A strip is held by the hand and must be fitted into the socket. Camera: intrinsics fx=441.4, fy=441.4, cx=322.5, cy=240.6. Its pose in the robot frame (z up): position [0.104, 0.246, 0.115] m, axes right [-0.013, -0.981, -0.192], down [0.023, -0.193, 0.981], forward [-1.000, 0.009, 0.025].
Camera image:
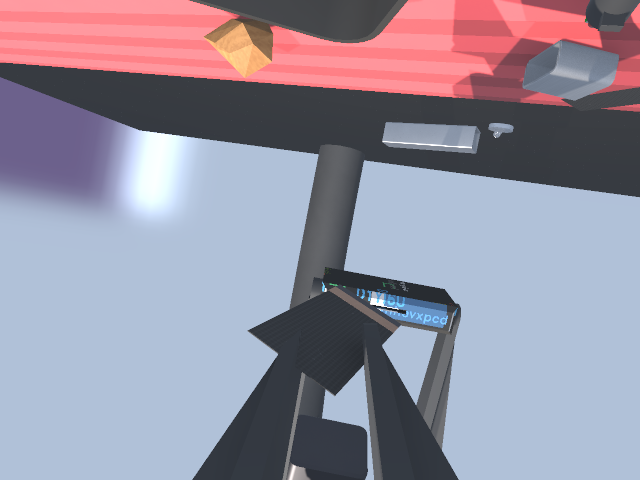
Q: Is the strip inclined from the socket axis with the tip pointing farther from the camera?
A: yes
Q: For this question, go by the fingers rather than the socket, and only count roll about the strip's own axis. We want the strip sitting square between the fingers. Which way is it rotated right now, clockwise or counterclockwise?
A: Right now it's rotated clockwise, by 29°.
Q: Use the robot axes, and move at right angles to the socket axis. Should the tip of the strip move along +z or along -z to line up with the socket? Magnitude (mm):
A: 3.0 mm +z
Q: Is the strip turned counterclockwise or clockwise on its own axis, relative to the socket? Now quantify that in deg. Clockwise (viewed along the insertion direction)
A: 16° clockwise
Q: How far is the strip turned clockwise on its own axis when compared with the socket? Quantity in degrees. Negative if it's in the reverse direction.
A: 16
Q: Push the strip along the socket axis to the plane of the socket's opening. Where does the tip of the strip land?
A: [368, 297]
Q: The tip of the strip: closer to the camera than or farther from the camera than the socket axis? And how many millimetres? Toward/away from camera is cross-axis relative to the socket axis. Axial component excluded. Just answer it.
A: 3.4 mm closer
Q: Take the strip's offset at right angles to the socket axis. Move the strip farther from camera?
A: Yes
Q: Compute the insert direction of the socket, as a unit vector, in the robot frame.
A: [-0.98, 0.00, -0.18]
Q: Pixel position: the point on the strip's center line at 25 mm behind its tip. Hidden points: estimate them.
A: [342, 323]
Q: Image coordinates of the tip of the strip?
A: [369, 304]
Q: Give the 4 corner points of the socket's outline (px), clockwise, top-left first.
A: [337, 298], [406, 311], [405, 313], [336, 300]
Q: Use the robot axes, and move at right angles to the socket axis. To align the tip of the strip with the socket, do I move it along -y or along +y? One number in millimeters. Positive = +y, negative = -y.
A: -1.7
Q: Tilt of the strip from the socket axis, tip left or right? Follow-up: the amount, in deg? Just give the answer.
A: 20° right
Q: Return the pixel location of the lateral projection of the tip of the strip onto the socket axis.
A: [372, 313]
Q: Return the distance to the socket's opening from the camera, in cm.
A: 16.3 cm
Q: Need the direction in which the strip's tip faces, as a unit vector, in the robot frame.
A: [-0.91, -0.38, -0.15]
